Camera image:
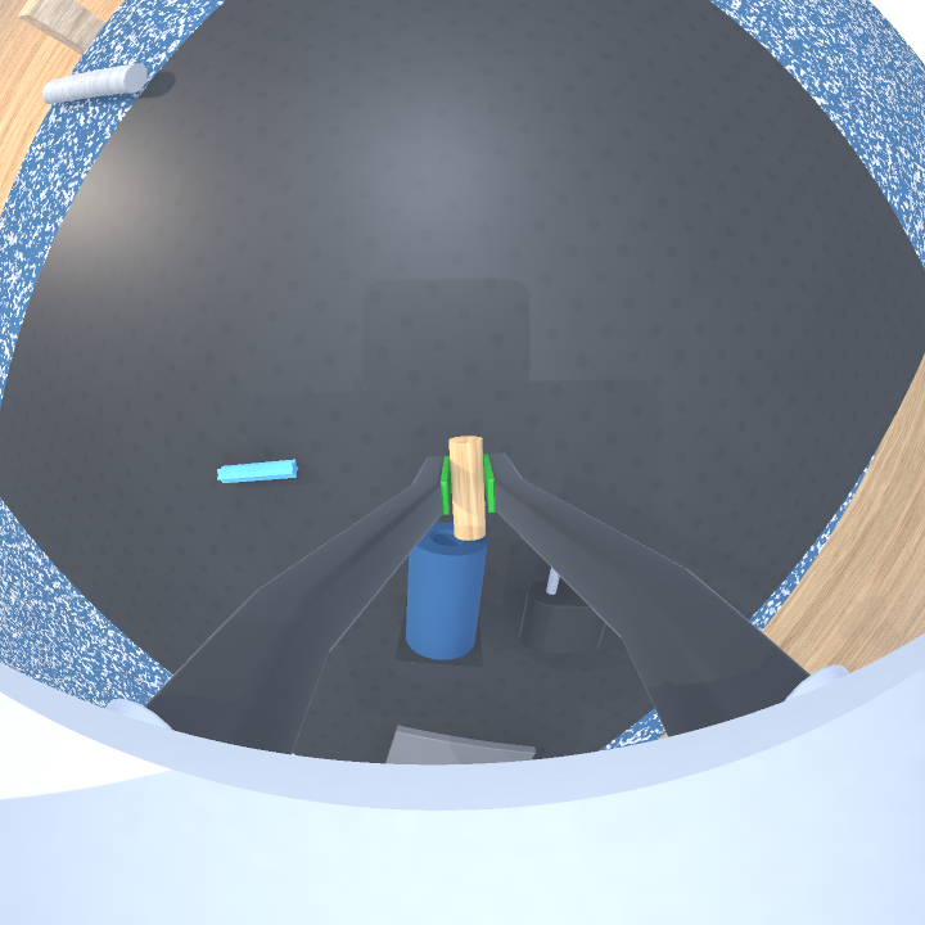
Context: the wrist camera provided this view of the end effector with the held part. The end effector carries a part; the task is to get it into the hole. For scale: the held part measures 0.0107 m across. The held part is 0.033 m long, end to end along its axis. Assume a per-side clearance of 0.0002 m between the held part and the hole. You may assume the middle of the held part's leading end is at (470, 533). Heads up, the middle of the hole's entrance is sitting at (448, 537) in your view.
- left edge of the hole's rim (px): (432, 535)
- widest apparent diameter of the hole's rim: 32 px
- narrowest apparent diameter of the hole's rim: 14 px
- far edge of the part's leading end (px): (470, 527)
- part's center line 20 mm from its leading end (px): (467, 478)
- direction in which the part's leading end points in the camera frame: [0.05, 0.97, 0.26]
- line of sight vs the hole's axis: 65 degrees
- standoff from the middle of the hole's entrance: 2 mm
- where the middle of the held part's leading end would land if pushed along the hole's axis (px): (469, 539)
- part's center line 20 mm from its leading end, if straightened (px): (475, 478)
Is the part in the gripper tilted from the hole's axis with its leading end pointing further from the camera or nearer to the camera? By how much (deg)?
0 degrees
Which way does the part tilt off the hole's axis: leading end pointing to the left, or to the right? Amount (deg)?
8 degrees right
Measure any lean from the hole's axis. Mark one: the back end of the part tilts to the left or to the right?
left
